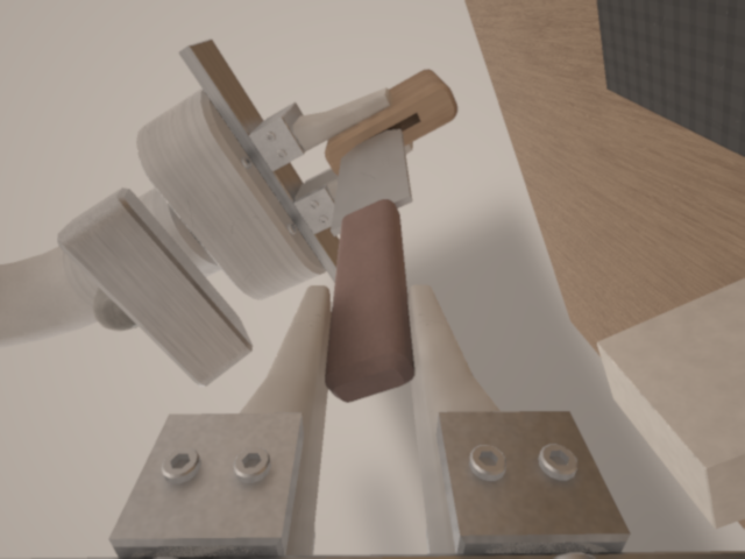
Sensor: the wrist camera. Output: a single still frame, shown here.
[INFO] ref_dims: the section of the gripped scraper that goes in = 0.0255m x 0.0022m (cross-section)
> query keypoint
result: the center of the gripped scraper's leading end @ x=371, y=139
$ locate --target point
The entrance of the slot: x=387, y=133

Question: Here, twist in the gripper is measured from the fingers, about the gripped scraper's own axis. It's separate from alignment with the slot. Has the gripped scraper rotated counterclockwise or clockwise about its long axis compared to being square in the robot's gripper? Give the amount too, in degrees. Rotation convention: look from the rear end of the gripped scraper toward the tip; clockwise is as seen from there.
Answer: Counterclockwise, 26.7 deg
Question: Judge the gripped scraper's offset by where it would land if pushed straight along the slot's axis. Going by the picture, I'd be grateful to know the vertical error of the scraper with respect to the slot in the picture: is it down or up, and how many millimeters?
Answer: Down, 2 mm
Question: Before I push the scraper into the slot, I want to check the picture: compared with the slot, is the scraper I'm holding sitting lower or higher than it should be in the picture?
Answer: lower
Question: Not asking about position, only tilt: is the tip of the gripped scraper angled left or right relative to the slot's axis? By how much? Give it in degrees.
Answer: Right, 0.7 deg
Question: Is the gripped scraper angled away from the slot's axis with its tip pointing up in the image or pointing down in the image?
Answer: Up
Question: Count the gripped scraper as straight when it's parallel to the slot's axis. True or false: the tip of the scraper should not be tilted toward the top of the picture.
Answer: True
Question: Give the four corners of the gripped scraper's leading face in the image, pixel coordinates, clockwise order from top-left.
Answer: x=356, y=145, x=385, y=130, x=386, y=133, x=357, y=147
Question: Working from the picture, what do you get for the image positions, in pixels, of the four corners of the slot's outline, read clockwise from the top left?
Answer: x=355, y=145, x=417, y=112, x=421, y=121, x=360, y=154
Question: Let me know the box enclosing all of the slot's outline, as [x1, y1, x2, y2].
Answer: [355, 112, 421, 154]
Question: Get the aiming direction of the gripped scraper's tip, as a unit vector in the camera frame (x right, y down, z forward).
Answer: [0.00, -0.61, 0.80]
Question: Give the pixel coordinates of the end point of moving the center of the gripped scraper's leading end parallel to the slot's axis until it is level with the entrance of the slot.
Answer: x=371, y=138
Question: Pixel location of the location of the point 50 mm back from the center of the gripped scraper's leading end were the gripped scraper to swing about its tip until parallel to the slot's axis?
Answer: x=372, y=180
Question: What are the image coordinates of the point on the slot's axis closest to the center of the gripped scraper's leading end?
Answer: x=388, y=134
